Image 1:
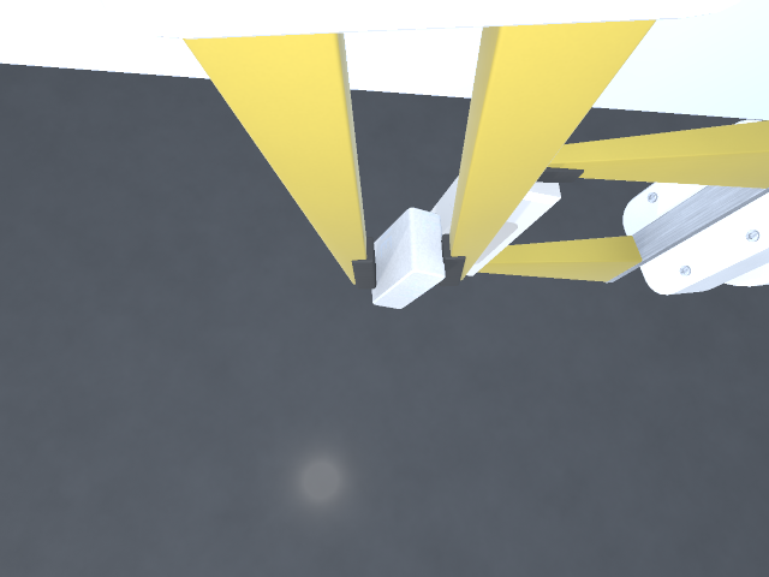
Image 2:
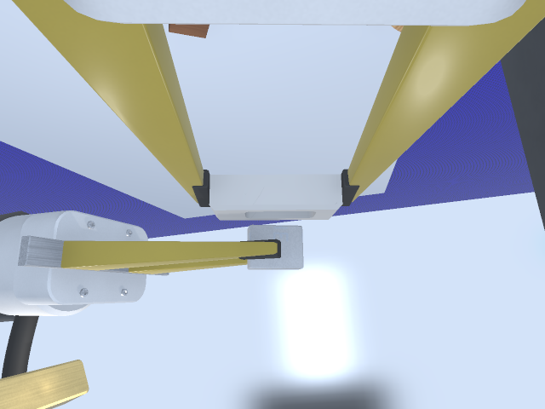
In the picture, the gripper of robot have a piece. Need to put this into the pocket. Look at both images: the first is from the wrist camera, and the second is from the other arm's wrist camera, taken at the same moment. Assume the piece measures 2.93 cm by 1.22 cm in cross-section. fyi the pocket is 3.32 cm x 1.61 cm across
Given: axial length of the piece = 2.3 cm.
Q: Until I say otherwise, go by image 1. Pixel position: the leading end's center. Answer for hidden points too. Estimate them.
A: (404, 230)
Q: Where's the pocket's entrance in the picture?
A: (478, 243)
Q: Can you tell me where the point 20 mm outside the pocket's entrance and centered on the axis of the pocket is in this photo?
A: (483, 293)
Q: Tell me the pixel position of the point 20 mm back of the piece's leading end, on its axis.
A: (406, 283)
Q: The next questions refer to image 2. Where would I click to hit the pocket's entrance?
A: (280, 215)
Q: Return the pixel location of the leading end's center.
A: (274, 226)
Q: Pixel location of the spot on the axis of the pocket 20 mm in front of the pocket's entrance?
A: (280, 257)
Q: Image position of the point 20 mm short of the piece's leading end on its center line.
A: (275, 263)
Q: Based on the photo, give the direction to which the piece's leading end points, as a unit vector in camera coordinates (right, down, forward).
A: [-0.01, -0.97, 0.23]
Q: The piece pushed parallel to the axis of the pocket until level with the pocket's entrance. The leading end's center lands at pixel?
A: (274, 226)
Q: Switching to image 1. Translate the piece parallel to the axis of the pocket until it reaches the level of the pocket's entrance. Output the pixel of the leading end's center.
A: (404, 229)
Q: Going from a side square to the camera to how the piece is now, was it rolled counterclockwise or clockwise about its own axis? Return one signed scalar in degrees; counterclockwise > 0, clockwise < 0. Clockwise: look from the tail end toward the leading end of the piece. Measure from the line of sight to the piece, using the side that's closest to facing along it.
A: -30.9
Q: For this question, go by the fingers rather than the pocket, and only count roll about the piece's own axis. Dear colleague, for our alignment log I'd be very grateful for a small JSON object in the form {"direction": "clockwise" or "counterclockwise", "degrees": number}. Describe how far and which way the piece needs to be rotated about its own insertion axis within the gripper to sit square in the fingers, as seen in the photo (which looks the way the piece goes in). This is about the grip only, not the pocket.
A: {"direction": "counterclockwise", "degrees": 28.9}
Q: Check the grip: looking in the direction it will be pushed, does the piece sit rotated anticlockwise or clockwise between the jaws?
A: It sits rotated clockwise between the jaws.
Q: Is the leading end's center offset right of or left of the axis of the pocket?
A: left
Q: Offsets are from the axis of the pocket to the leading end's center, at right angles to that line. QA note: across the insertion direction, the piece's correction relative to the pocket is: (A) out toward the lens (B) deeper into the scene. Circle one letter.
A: B
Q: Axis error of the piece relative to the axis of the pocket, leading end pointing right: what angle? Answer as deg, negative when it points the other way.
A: 0.0
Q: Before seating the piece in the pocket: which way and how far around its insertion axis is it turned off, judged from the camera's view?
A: clockwise 8.3°
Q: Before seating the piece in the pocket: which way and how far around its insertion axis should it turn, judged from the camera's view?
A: counterclockwise 8.3°
